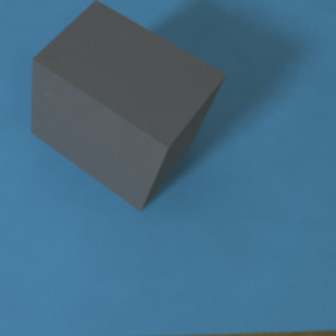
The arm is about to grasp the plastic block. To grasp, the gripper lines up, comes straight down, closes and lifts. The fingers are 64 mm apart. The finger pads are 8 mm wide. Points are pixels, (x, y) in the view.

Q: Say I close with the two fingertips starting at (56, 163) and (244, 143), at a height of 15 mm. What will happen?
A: It slips out as the fingers close.
